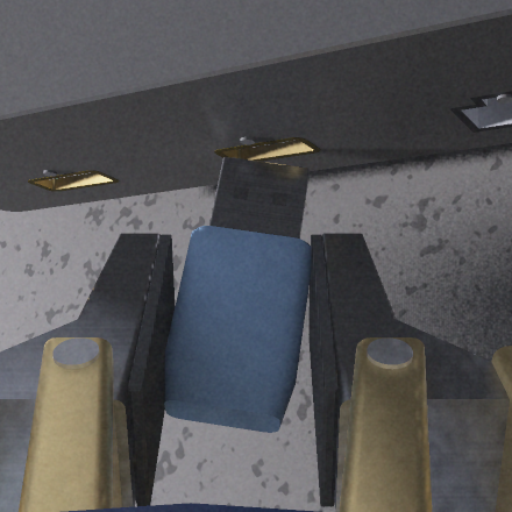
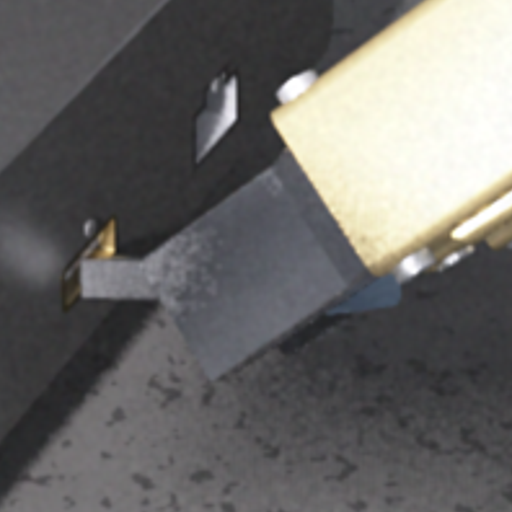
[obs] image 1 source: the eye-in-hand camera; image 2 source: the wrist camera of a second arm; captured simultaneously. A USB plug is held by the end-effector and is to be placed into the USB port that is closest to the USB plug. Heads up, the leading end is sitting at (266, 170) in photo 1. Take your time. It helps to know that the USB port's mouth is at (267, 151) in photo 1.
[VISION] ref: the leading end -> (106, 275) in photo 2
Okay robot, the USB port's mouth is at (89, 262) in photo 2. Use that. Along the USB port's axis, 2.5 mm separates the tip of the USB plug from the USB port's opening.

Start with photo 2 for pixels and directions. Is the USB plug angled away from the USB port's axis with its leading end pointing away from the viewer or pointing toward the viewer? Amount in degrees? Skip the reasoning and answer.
Away, 10 degrees
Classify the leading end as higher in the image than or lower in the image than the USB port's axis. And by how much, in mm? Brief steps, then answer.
Leading end at (106, 275), USB port at (89, 262)
Gap along the axis ≈ 2.5 mm
Pushed straight in, it lands at (88, 270)
Its miss has a component of 7.5 px toward the bottom of the picture
Scale that way ≈ 8.32 px/mm
Offset = 7.5 / 8.32 = 0.9 mm
Final answer: Lower, 0.9 mm
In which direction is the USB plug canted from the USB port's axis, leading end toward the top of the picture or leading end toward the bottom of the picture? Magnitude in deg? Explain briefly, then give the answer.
Leading end at (106, 275)
10 mm back along its center line: (179, 276)
If it were straight, that would be at (181, 298)
The difference has a component of 20.1 px toward the top of the picture
At about 8.49 px/mm, that's 20.1 / 8.49 = 2.4 mm
Its back end leans asin(2.4 / 10) = 14° that way, so its leading end points toward the bottom of the picture
Final answer: Down, 14 degrees
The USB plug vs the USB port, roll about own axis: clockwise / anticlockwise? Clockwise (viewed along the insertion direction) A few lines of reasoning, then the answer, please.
Across its leading end, its midline runs from (106, 257) to (107, 294)
Matched to the USB port, that would run from (101, 259) to (111, 291)
So it's rolled about 30° clockwise
Final answer: Clockwise
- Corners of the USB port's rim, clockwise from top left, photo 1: (219, 151), (298, 139), (314, 150), (238, 161)
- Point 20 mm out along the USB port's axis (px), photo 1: (261, 293)
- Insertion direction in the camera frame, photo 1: [0.03, -0.95, 0.31]
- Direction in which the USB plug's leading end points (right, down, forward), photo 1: [0.15, -0.82, 0.55]
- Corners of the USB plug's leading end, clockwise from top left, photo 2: (79, 259), (131, 254), (132, 291), (80, 297)
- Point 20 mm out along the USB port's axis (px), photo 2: (240, 308)
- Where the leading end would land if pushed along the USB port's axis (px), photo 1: (266, 153)
